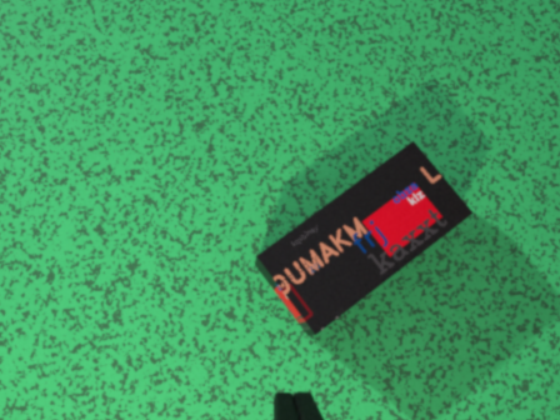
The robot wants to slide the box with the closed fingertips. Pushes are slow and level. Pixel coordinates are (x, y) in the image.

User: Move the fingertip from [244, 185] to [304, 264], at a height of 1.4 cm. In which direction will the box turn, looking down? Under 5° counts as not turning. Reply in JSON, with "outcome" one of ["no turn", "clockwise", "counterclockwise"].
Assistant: {"outcome": "counterclockwise"}
